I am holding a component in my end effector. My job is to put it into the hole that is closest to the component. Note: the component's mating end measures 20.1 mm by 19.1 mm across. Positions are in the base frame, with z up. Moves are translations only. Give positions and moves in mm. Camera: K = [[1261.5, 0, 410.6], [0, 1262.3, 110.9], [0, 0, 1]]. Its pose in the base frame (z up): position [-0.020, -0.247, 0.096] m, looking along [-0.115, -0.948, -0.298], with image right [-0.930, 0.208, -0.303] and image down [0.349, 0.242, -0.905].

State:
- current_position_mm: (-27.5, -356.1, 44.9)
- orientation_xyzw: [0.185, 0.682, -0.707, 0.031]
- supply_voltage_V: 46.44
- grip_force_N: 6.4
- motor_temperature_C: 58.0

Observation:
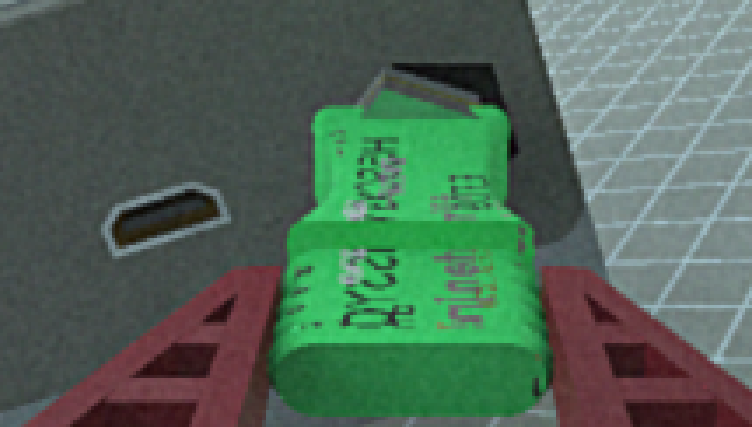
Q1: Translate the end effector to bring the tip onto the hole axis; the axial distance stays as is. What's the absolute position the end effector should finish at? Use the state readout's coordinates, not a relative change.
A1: (-31.6, -355.4, 44.7)
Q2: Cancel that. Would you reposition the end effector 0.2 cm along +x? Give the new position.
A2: (-25.5, -356.1, 44.9)
